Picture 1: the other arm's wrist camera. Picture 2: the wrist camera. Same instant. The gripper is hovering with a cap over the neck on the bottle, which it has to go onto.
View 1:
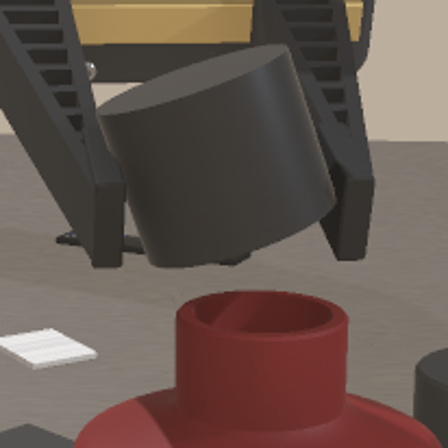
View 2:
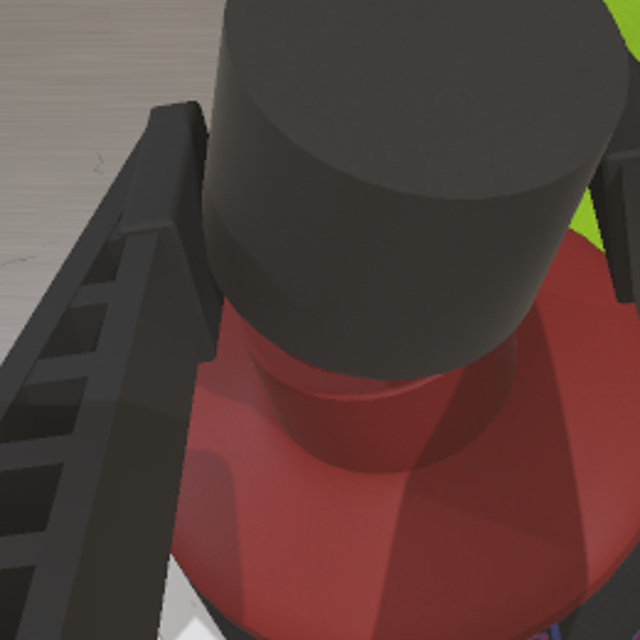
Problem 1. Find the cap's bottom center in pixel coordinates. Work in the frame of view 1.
(242, 229)
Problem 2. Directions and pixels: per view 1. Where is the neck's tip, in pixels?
(262, 312)
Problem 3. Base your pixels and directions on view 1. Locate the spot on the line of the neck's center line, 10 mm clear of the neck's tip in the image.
(263, 263)
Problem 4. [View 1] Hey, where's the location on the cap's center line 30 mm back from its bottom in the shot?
(194, 88)
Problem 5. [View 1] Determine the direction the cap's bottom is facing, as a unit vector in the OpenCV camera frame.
[0.32, 0.92, 0.22]
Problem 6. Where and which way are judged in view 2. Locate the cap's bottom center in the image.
(373, 228)
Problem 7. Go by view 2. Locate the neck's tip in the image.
(366, 277)
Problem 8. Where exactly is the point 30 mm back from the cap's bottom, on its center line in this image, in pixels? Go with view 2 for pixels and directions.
(425, 48)
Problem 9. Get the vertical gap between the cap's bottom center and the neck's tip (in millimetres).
15.8 mm
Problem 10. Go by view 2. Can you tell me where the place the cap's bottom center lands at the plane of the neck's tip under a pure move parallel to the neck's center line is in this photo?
(395, 307)
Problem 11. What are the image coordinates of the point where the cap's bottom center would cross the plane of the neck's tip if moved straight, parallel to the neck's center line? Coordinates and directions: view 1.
(240, 305)
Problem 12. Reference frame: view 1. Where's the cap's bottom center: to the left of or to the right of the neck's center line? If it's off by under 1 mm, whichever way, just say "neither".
left
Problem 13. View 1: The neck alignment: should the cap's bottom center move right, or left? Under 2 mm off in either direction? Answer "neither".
right
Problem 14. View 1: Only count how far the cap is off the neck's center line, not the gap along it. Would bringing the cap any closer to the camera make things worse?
No
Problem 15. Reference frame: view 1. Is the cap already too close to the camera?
No
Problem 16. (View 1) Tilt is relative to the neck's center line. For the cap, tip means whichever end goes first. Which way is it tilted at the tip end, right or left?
right
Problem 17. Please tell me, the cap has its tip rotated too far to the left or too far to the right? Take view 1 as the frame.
Too far to the right.
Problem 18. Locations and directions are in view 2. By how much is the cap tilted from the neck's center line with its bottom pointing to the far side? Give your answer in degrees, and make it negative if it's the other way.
+6
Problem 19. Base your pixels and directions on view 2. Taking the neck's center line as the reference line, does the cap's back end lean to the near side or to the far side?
near side
